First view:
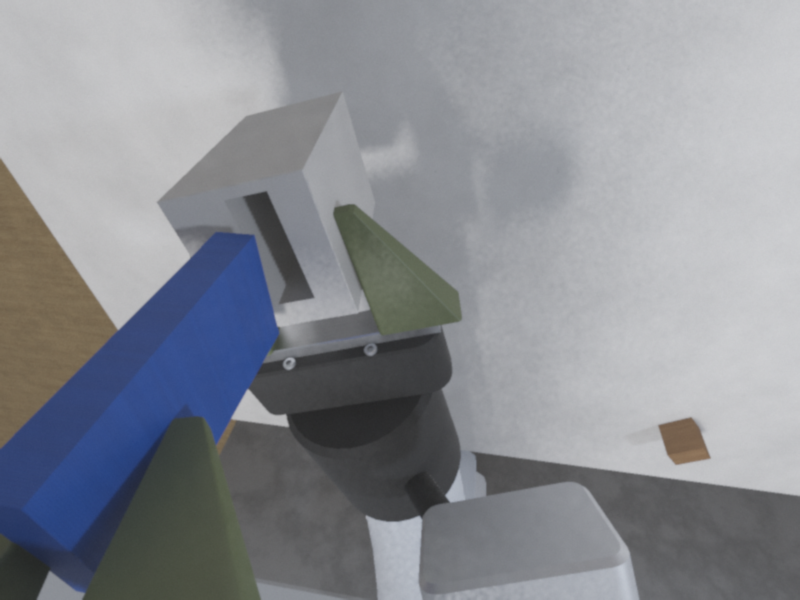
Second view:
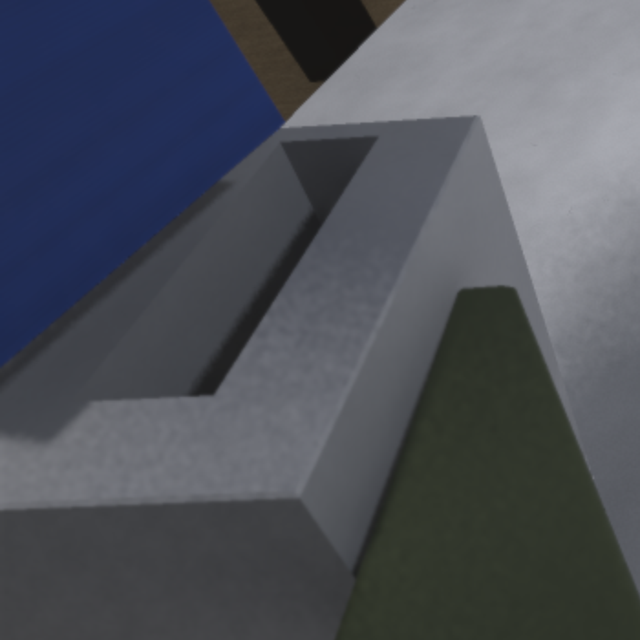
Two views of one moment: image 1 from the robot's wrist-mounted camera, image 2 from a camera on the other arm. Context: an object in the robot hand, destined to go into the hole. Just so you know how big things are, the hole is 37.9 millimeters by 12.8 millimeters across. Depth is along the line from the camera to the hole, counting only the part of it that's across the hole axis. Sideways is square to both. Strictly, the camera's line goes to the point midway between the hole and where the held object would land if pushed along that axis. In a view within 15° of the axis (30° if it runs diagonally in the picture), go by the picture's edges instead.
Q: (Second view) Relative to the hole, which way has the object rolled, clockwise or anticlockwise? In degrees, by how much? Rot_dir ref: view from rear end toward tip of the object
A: 12° clockwise
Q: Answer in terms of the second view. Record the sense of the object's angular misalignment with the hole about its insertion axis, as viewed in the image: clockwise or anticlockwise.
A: clockwise
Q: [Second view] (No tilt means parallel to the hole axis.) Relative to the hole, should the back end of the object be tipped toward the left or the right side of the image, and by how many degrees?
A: Toward the right side, 4 degrees
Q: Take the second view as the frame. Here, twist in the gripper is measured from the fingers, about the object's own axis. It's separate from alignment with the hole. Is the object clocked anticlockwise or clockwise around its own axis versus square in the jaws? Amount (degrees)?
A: 4° clockwise
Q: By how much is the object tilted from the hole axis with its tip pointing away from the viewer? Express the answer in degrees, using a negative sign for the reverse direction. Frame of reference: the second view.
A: -7
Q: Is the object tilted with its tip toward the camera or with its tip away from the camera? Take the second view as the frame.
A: It's tilted 7° with its tip toward the camera.
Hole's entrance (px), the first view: (273, 253)
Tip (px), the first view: (250, 286)
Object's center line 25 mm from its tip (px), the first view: (208, 344)
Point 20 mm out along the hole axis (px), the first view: (254, 293)
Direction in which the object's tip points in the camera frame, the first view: [0.17, -0.62, 0.77]
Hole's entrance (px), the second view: (253, 244)
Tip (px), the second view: (113, 235)
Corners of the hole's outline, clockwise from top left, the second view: (280, 142), (379, 135), (213, 395), (70, 402)
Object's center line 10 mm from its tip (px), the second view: (43, 152)
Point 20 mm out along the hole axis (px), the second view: (162, 84)
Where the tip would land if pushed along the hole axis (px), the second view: (150, 288)
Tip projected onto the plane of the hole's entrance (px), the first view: (257, 272)
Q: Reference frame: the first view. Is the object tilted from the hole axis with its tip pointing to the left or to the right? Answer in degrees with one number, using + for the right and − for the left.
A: 7
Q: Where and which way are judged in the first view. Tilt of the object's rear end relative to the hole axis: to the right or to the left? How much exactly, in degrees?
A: 7° left
